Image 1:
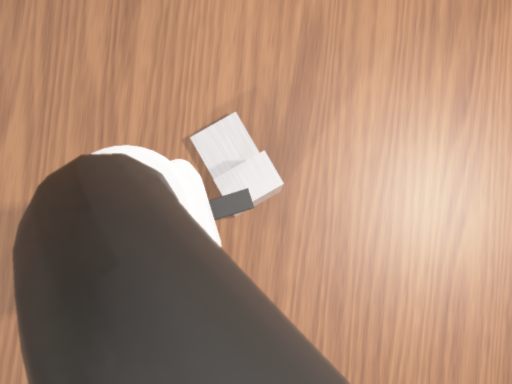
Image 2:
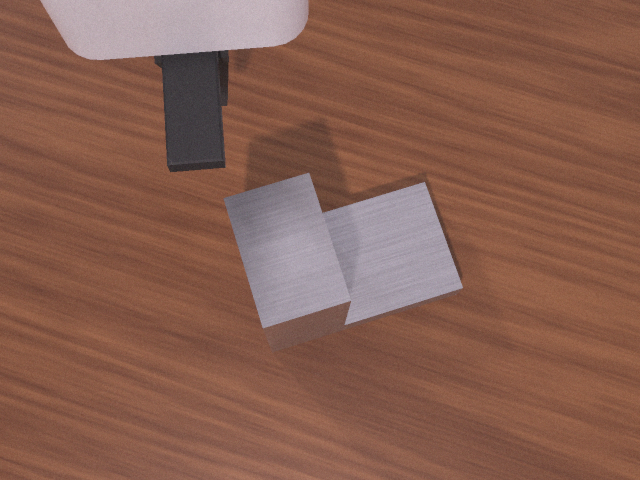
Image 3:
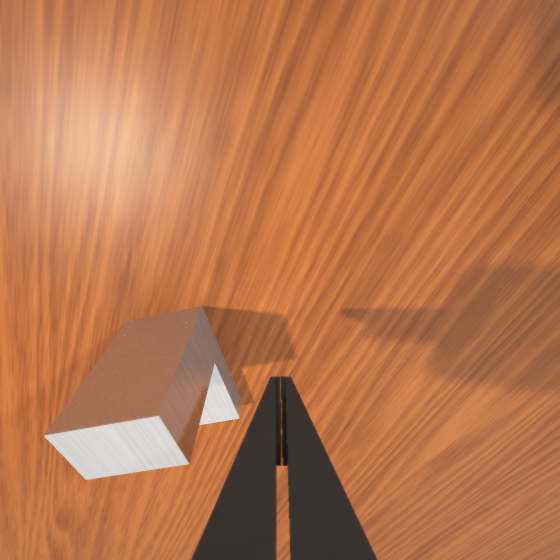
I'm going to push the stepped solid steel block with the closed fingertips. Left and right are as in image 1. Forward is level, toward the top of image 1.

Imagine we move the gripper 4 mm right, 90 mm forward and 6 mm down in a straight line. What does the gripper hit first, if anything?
Nothing
